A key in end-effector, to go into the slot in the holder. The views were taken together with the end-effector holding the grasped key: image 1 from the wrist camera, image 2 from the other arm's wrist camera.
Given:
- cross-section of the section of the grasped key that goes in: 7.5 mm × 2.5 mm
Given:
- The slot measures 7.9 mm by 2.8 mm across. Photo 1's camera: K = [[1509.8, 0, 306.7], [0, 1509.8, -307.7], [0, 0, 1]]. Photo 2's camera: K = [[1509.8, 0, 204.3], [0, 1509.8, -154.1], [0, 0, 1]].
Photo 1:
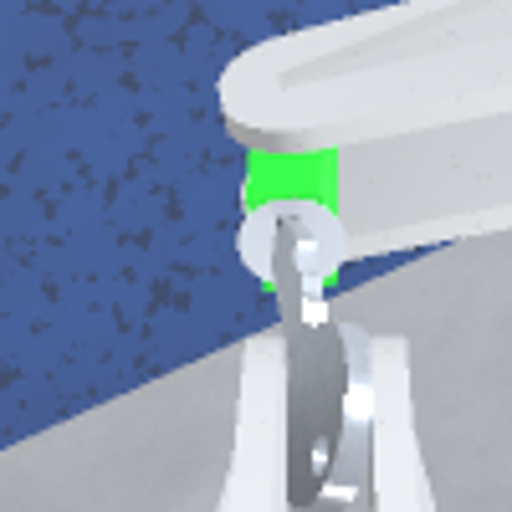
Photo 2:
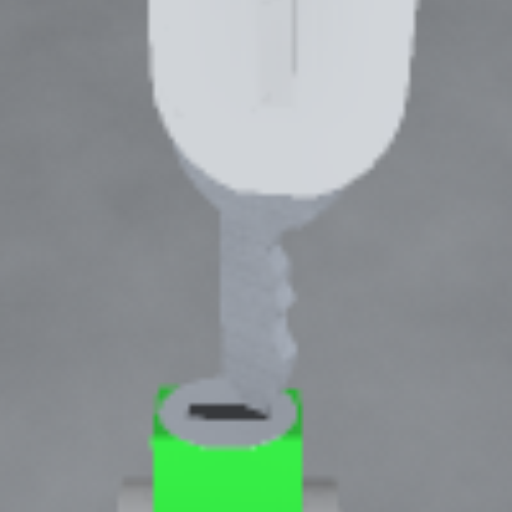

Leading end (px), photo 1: (288, 226)
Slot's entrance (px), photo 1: (292, 242)
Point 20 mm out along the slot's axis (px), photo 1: (287, 366)
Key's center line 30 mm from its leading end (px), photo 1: (327, 415)
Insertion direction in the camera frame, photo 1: [0.02, -0.35, 0.94]
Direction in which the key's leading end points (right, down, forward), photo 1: [-0.15, -0.32, 0.93]
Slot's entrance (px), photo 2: (228, 411)
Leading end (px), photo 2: (261, 402)
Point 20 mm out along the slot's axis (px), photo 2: (226, 218)
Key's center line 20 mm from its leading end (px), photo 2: (260, 225)
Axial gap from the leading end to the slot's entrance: 1.0 mm
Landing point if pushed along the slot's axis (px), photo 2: (261, 412)
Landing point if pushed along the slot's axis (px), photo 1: (288, 221)
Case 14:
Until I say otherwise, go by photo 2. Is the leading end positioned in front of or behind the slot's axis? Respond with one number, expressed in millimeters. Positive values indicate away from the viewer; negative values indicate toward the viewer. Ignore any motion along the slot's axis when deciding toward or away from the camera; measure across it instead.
-0.1
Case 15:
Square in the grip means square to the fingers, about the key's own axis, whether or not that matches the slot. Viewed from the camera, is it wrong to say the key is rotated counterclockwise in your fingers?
Yes
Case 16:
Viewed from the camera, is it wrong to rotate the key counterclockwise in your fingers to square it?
No
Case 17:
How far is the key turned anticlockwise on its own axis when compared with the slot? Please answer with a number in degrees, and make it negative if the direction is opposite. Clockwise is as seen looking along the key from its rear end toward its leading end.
-30.5
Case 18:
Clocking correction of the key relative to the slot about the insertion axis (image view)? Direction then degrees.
CCW 30.5 deg
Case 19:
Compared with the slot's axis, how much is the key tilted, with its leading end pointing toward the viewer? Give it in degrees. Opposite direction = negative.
-9.6
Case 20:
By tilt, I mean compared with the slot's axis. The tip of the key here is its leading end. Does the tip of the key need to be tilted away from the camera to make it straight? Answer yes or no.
no
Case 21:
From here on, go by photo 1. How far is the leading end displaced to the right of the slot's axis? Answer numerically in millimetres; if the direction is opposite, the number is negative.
-0.6
